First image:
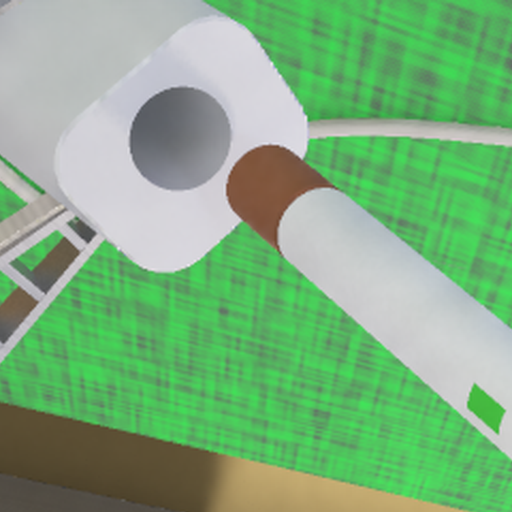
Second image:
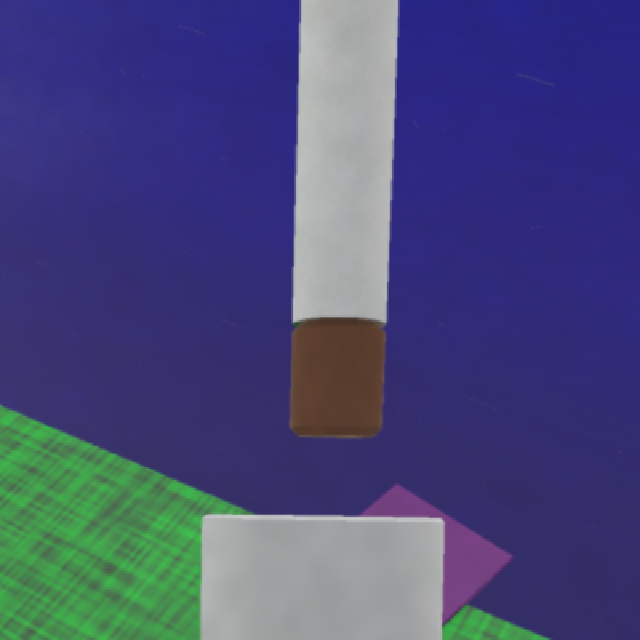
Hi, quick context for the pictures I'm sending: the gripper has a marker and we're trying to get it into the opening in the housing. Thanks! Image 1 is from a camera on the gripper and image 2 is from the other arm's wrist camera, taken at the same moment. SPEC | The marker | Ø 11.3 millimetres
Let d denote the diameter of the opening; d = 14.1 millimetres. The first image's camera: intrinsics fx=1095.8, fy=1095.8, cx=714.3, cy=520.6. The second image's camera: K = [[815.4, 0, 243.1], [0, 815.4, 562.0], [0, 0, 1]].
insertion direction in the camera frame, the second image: [-0.02, 1.00, 0.05]
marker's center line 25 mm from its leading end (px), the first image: [370, 272]
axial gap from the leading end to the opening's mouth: 10.1 mm
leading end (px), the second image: [335, 436]
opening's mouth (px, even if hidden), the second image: [295, 517]
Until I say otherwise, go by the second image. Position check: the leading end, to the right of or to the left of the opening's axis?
right
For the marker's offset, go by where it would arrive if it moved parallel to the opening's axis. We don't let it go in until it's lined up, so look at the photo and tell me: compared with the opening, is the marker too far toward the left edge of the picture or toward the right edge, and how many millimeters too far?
Toward the right edge, 4.6 mm
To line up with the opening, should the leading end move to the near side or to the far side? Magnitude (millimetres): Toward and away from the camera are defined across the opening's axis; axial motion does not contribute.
3.4 mm to the near side
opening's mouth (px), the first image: [182, 140]
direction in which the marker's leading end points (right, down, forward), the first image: [-0.70, -0.58, 0.41]
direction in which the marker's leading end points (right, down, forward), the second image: [-0.02, 0.99, 0.12]
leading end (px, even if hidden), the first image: [262, 181]
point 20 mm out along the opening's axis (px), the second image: [298, 349]
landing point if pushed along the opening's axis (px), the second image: [333, 518]
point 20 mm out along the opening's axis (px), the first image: [270, 202]
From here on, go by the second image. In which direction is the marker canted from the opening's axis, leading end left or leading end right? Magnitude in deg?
1° left
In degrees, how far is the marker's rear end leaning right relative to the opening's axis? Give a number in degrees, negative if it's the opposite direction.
1
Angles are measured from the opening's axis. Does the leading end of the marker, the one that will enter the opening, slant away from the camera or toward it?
away
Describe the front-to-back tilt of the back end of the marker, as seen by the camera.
Leaning toward the camera
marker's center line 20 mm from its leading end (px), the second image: [340, 269]
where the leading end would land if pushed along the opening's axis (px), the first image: [220, 152]
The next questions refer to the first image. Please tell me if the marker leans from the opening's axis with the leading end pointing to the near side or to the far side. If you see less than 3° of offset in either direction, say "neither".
neither
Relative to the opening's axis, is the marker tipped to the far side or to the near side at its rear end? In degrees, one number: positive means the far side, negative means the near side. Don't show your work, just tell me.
-1
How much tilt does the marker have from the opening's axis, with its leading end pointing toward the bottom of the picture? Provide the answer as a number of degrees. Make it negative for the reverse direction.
-4
